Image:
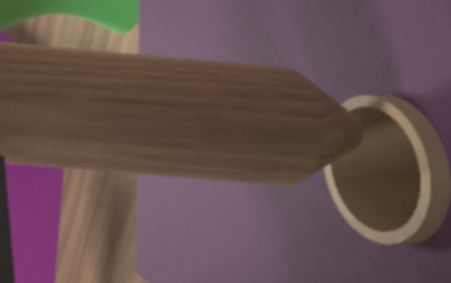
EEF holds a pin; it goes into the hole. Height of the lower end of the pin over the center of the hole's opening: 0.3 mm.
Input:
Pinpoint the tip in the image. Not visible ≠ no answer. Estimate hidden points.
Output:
[351, 131]
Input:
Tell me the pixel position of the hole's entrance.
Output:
[372, 168]
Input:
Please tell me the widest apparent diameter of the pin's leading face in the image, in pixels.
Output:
34 px
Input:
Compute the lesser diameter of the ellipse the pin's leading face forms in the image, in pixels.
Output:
23 px
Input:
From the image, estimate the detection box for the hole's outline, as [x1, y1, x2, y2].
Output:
[330, 106, 420, 231]
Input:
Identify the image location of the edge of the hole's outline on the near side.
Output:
[419, 169]
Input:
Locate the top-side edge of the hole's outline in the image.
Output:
[363, 106]
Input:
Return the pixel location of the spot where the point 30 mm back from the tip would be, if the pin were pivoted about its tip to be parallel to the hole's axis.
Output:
[98, 133]
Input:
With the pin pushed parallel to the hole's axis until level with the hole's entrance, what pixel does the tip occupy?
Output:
[354, 131]
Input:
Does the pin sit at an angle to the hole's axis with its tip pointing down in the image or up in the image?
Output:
Down
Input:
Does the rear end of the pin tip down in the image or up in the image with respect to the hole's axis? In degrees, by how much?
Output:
Up, 5 deg
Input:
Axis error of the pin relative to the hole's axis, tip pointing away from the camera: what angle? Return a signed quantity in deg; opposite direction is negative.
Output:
0
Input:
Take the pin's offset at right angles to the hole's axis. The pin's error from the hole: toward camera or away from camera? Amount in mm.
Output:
Away from camera, 2.0 mm.
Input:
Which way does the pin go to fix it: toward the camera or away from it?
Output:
Toward the camera, 2.0 mm.
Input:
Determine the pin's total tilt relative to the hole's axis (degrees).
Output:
5 deg
